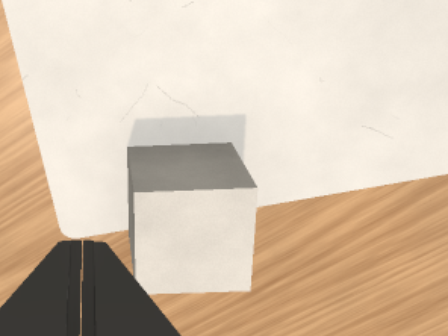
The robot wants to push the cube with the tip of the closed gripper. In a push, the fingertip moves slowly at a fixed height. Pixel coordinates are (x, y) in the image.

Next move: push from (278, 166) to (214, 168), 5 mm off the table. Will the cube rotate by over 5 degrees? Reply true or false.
true
